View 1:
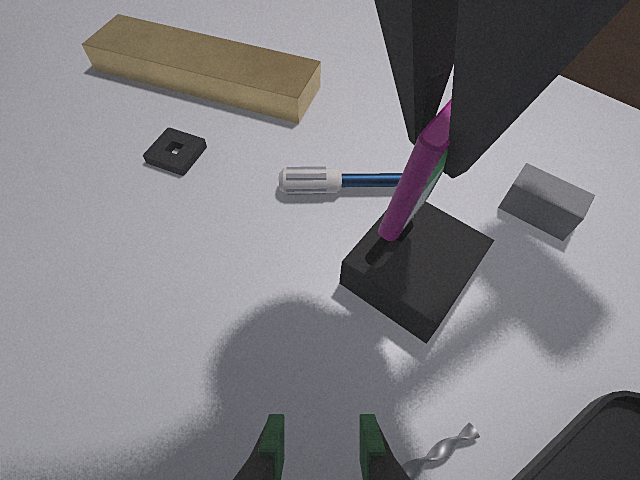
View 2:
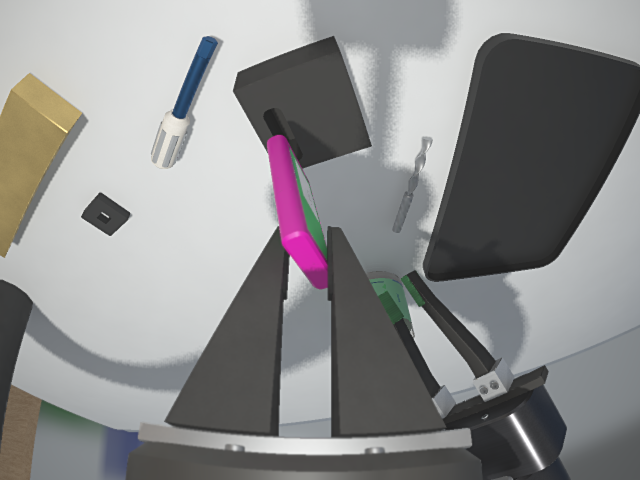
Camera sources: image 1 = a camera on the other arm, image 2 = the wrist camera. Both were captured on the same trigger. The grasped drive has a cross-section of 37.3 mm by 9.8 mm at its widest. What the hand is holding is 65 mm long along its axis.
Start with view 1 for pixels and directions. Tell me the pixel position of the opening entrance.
(389,241)
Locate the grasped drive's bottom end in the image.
(403,213)
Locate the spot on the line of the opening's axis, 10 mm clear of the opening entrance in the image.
(392,230)
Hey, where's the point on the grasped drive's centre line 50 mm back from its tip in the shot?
(439,143)
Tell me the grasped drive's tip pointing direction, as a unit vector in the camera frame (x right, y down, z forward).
[-0.09, 0.48, 0.87]
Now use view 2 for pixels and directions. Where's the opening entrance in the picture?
(283,136)
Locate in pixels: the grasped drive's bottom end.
(288,163)
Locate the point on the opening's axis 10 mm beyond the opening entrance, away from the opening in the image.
(283,146)
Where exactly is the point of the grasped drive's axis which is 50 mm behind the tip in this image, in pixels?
(305,236)
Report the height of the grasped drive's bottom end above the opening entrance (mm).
27.0 mm
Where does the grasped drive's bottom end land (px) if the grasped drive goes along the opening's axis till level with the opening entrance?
(287,134)
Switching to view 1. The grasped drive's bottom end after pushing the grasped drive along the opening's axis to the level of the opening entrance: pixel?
(394,243)
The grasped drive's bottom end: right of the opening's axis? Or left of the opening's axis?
Right
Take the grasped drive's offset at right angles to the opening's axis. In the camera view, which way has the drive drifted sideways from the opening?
To the right
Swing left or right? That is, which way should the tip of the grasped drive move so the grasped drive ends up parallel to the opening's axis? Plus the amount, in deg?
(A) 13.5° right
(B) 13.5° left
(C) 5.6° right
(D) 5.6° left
C
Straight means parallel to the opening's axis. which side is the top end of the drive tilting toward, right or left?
right
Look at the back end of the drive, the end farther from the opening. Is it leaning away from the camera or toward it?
Toward it
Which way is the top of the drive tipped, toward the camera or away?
toward
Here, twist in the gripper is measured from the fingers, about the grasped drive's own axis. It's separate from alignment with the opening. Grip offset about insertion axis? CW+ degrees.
-22.7°
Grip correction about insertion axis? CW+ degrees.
+22.7°
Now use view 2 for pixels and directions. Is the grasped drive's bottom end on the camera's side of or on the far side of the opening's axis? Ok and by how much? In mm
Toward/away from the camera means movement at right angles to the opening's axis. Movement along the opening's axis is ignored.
Camera's side, 1.2 mm
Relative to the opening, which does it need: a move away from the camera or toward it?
away
